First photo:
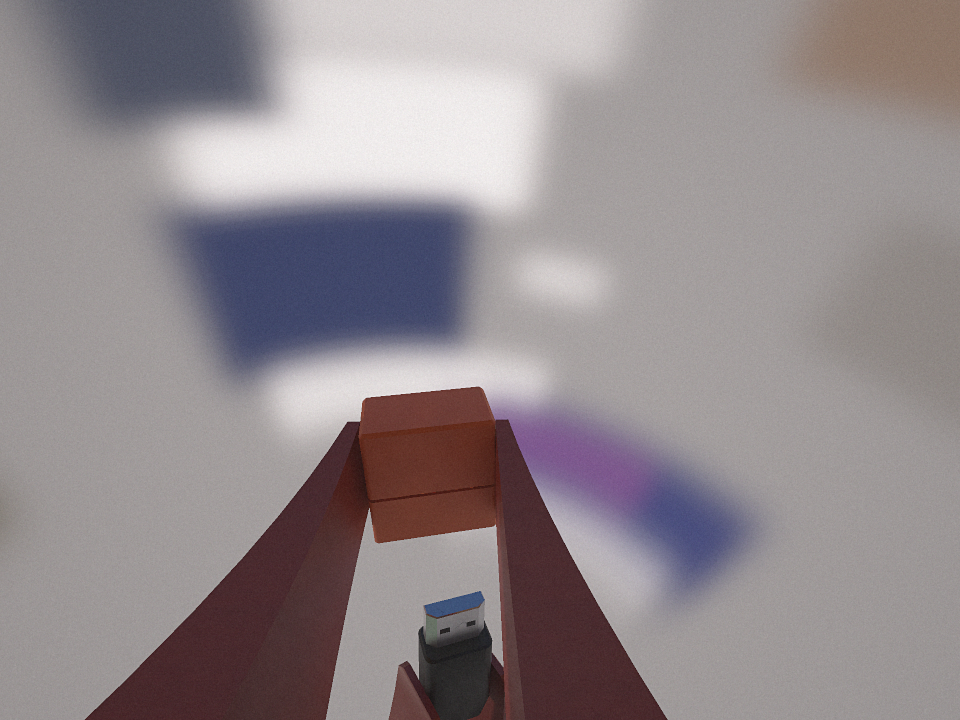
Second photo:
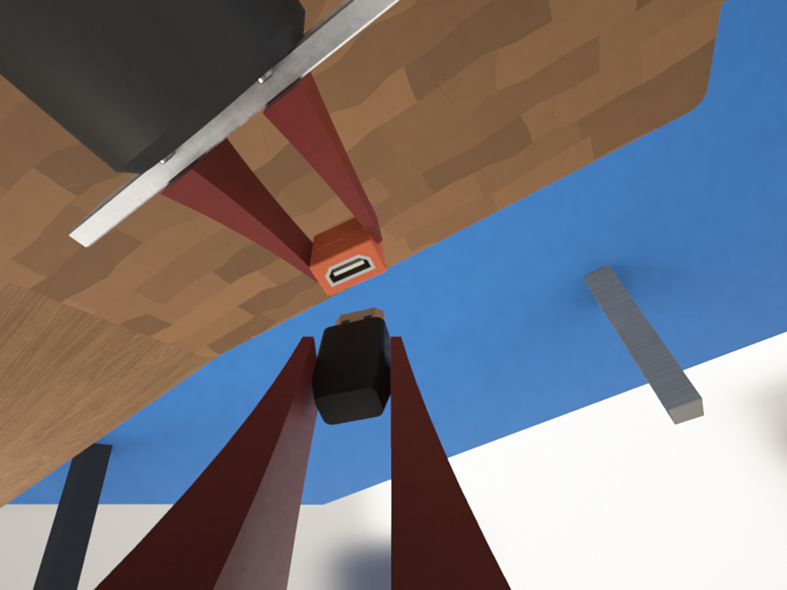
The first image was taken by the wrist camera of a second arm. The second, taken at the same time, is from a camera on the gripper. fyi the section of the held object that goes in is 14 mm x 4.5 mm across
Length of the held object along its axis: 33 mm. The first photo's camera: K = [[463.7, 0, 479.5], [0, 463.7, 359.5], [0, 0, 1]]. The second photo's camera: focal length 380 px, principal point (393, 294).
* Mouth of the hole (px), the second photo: (348, 269)
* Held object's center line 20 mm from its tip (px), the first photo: (454, 669)
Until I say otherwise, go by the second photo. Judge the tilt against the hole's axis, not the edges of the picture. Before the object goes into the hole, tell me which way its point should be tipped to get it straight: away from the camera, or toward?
Toward
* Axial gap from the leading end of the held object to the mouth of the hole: 28 mm
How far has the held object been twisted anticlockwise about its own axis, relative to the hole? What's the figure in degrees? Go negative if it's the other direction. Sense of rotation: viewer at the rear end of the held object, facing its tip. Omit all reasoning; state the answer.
-9
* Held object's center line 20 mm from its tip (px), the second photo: (354, 365)
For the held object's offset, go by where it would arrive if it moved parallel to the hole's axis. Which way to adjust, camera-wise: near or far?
Far.
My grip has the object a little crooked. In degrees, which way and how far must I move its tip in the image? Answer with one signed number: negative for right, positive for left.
6°
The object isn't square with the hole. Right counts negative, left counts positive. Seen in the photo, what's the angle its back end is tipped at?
6°
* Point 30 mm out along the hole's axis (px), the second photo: (350, 325)
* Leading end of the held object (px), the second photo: (360, 317)
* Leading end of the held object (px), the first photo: (455, 604)
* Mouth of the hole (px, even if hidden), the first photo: (434, 511)
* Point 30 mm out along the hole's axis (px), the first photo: (441, 611)
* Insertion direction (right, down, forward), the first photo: [-0.02, -0.91, -0.42]
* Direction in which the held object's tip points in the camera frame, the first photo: [0.03, -0.95, -0.32]
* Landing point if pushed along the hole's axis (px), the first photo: (449, 509)
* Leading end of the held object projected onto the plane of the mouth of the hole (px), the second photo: (357, 265)
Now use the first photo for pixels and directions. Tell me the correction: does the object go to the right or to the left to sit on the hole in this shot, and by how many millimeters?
To the left, 3 millimeters
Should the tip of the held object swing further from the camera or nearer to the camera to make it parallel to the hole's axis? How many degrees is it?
6° nearer
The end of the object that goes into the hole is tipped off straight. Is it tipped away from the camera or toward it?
away
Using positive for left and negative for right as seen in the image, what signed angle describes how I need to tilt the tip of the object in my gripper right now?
3°
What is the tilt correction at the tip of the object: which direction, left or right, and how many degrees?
Left, 3°
